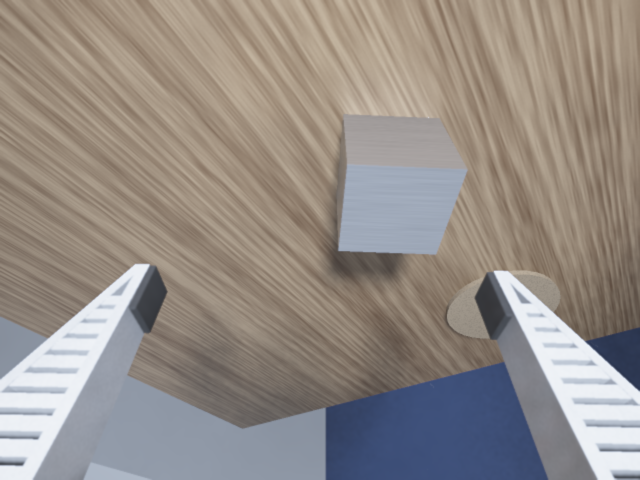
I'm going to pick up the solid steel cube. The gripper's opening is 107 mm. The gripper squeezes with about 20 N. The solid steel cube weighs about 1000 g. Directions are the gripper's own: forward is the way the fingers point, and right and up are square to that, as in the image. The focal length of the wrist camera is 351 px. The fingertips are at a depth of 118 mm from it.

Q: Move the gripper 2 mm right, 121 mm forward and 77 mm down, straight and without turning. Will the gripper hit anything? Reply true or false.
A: true
